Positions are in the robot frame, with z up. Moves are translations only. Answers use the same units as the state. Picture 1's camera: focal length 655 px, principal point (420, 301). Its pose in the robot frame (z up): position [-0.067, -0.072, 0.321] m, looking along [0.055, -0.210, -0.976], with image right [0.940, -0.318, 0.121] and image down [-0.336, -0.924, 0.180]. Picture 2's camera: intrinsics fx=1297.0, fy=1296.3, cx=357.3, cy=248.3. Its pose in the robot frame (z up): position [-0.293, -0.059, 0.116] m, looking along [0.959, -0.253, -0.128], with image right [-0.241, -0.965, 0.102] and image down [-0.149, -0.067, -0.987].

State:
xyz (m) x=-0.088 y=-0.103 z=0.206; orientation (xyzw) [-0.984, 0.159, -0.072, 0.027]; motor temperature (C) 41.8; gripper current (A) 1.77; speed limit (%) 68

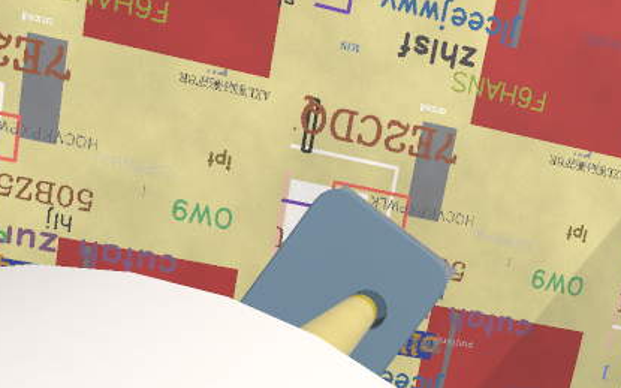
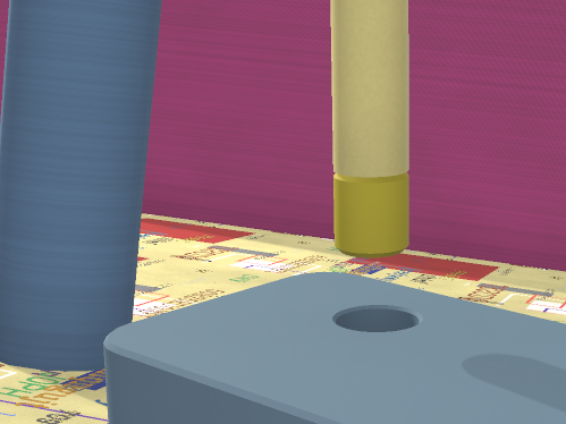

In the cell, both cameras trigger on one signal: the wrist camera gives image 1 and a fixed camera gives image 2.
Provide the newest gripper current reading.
1.77 A
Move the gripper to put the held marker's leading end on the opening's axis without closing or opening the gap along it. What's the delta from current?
x=0.001 y=-0.001 z=0.000
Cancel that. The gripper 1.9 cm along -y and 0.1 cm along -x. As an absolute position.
x=-0.089 y=-0.122 z=0.206
